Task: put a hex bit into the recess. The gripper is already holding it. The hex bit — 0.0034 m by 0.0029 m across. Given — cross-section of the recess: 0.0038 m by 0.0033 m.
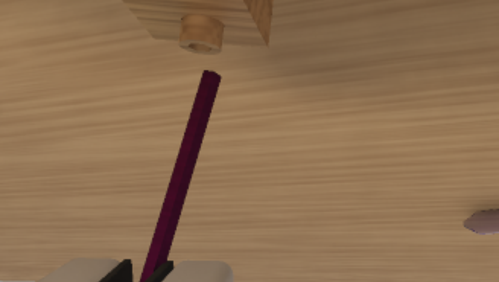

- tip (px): [212, 74]
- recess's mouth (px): [200, 47]
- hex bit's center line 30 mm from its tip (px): [159, 250]
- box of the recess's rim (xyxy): [188, 43, 211, 51]
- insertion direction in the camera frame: [0.08, -0.99, 0.12]
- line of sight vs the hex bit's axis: 67.8 degrees
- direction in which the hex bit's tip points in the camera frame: [0.21, -0.95, 0.25]

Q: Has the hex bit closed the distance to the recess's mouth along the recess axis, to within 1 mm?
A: no
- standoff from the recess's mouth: 3.0 mm
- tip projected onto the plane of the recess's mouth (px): [214, 56]
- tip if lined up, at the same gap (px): [197, 65]

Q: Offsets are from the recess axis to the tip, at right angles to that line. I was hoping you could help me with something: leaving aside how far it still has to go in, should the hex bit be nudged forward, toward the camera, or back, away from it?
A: forward

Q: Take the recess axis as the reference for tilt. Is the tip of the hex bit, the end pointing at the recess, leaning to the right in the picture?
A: Yes

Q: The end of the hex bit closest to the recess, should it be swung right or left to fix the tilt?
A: It should be swung left.

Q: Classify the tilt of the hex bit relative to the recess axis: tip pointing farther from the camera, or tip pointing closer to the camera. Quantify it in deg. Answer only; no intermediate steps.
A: farther, 5.4 degrees

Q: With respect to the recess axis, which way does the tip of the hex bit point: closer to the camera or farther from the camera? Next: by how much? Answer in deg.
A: farther, 5.4 degrees

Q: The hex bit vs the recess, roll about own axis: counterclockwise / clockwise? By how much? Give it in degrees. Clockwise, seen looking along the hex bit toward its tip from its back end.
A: Can't tell exactly from this view: somewhere between 12.0 degrees clockwise and 21.0 degrees counterclockwise. I'd look again from closer, or from another side.
